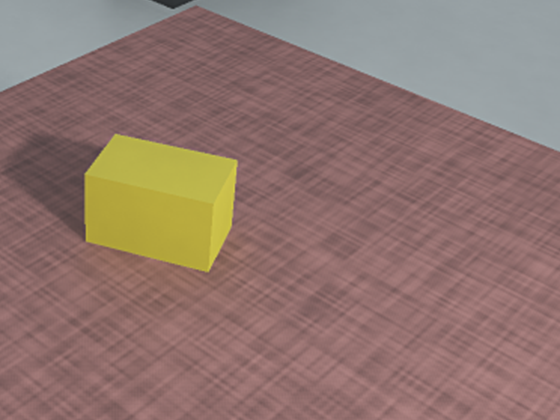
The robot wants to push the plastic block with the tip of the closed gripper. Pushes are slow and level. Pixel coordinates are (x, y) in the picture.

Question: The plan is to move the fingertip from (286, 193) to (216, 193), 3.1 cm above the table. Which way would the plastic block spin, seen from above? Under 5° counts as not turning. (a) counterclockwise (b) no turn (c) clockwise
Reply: b
